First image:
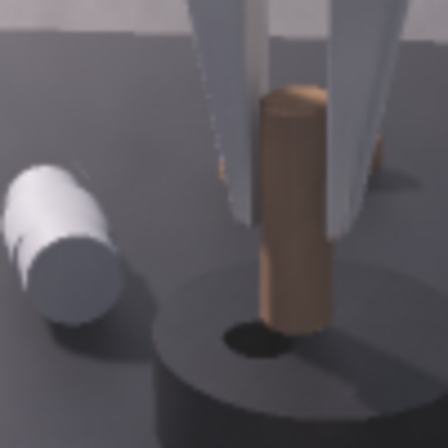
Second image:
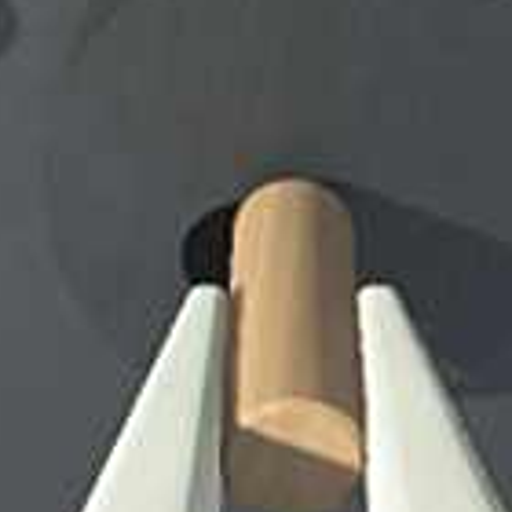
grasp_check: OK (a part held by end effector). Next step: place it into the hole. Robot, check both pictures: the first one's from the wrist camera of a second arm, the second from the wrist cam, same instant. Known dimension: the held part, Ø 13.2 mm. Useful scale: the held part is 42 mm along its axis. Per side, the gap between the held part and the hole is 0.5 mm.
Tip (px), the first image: (298, 320)
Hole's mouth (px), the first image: (260, 339)
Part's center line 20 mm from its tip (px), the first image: (298, 221)
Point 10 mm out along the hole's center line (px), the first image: (261, 291)
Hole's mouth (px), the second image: (241, 257)
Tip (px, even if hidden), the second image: (293, 229)
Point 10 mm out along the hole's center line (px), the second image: (243, 301)
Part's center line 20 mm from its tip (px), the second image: (293, 326)
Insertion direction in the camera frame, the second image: [-0.05, -0.53, 0.85]
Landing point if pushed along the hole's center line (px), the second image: (292, 218)
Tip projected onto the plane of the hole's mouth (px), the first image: (297, 333)
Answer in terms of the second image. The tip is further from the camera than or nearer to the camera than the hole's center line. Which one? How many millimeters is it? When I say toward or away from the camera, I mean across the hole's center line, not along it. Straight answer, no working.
4.6 mm nearer
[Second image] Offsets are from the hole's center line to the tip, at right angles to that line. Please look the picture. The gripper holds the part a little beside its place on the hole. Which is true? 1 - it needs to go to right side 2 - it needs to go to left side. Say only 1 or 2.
2
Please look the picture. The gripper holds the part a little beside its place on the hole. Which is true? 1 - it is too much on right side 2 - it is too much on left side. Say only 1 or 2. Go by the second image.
1
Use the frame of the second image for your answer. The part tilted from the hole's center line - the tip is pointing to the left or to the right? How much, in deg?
3 degrees right
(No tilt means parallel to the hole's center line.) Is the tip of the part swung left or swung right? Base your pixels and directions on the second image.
It's swung right.
